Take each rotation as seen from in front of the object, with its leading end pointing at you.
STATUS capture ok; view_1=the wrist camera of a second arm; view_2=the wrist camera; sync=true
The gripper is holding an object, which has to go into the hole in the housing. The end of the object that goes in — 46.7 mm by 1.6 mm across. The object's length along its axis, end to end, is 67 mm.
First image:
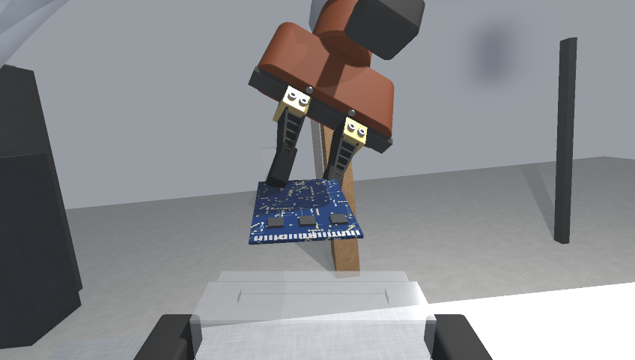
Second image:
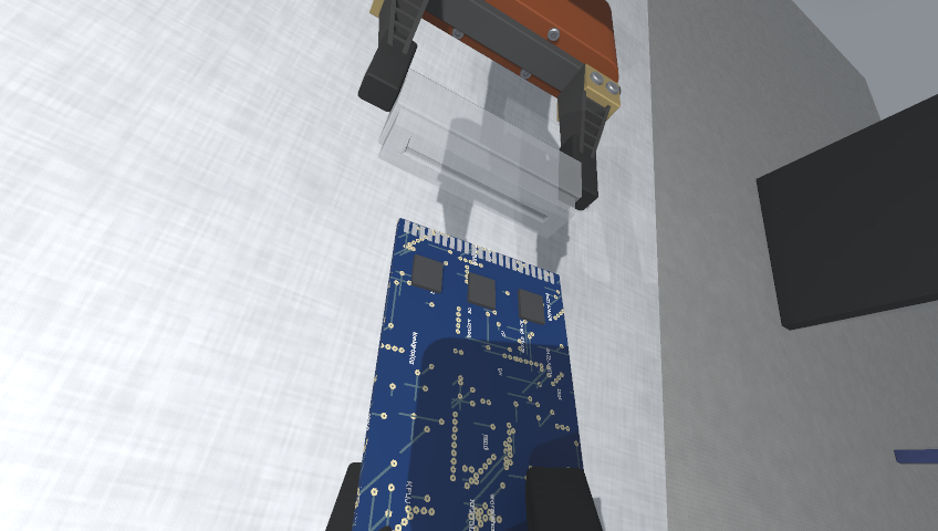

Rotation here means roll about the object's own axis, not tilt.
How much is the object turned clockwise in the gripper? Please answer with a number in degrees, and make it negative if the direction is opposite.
-28
